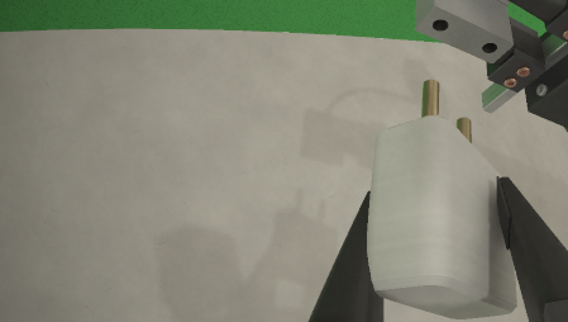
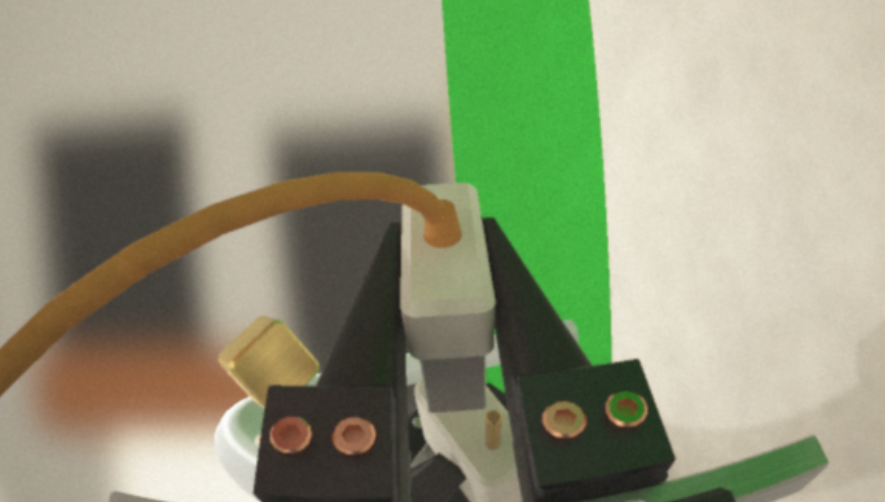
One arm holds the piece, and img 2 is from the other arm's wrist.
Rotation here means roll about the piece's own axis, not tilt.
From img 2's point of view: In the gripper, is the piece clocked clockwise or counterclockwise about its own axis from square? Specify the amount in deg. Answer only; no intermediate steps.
27 deg clockwise
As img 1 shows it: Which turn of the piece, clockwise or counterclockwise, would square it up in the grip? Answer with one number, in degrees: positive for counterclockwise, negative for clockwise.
-27
